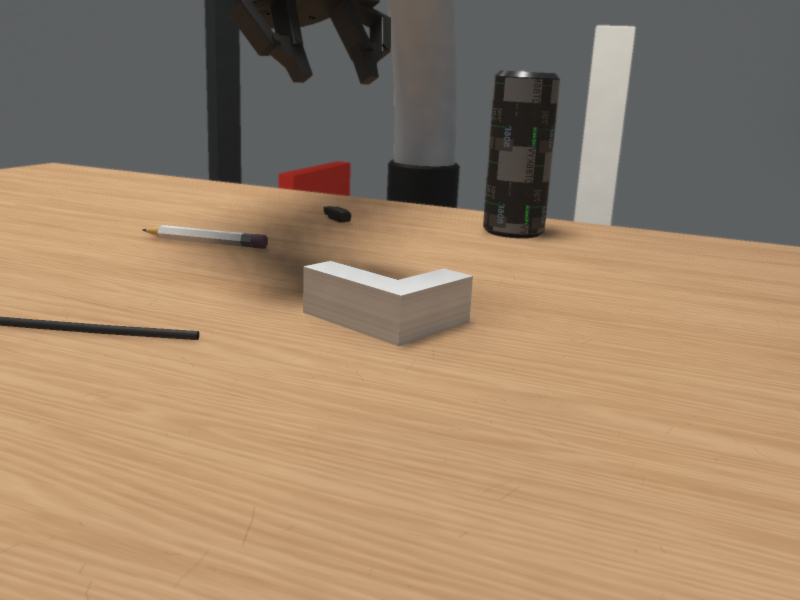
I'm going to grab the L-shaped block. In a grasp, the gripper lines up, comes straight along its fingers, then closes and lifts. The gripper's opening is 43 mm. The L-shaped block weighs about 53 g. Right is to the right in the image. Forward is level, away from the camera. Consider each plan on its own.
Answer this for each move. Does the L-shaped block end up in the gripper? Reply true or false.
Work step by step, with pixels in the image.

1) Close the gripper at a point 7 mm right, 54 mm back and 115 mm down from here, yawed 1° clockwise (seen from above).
Open fingertips: [306, 308] and [366, 294]
Their height above the table: 9 mm
Way in: clear.
The fingers overlap it by 23 mm from their tips.
Width at the pads: 20 mm
Once gripped, the pads press on it head-on.
Weight: about 53 g
Center of mass: [387, 301]
The pads can hold that.
Answer: true

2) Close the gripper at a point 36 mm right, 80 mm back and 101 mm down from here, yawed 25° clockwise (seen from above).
Open fingertips: [352, 295] and [430, 289]
Their height above the table: 23 mm
Way in: a finger hits the L-shaped block at [438, 279].
Answer: false

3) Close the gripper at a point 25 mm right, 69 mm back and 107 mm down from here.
Open fingertips: [340, 302] and [398, 288]
Their height above the table: 18 mm
Way in: clear.
The fingers overlap it by 13 mm from their tips.
Width at the pads: 20 mm
Once gripped, the pads press on it head-on.
Weight: about 53 g
Center of mass: [387, 301]
The pads can hold that.
Answer: true
